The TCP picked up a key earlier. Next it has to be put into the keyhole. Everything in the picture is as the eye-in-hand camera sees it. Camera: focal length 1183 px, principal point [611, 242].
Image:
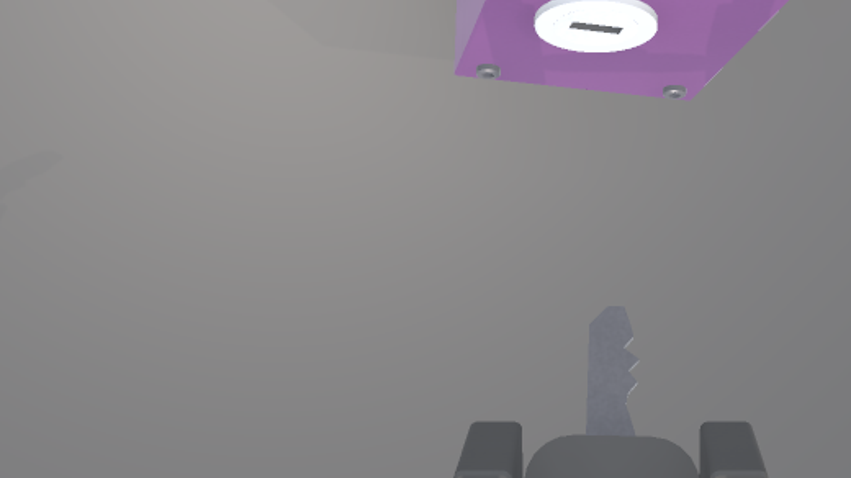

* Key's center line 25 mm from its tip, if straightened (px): [616, 468]
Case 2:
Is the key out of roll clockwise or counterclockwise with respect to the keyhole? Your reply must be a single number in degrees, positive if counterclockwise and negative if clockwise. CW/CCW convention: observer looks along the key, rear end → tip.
16
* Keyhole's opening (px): [596, 27]
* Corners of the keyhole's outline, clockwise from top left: [572, 21], [623, 27], [618, 34], [568, 28]
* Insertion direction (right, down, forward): [0.00, -0.97, 0.25]
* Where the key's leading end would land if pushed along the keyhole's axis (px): [615, 30]
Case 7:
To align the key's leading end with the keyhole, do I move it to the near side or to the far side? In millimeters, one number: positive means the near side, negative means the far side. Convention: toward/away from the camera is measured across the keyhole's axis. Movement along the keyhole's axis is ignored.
1
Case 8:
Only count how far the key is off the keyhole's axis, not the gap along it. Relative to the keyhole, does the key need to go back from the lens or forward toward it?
Forward toward the lens, 1 mm.
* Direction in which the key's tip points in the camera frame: [0.02, -0.95, 0.30]
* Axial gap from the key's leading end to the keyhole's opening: 47 mm
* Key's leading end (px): [616, 307]
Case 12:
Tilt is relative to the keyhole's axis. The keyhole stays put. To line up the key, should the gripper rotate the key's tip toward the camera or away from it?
Rotate the tip 3° toward the camera.
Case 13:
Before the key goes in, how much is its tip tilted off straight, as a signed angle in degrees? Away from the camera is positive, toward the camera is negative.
+3°
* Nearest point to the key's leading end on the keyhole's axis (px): [595, 306]
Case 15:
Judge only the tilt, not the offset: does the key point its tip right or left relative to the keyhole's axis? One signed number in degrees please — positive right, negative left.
1
